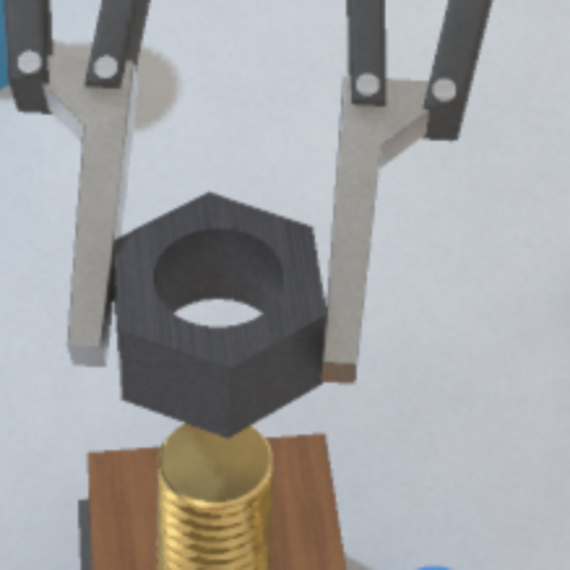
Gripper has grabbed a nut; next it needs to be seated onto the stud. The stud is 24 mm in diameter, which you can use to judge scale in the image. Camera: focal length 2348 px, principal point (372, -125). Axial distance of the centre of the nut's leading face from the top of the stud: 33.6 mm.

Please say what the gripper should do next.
It's lined up and straight, so guide it straight on.
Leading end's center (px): (217, 347)
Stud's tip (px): (215, 458)
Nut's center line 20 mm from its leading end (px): (218, 277)
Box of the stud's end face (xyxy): [162, 415, 269, 502]
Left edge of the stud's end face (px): (162, 458)
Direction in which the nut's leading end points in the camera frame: [-0.05, 0.79, 0.62]
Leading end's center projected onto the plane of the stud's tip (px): (215, 457)
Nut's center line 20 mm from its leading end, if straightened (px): (218, 277)
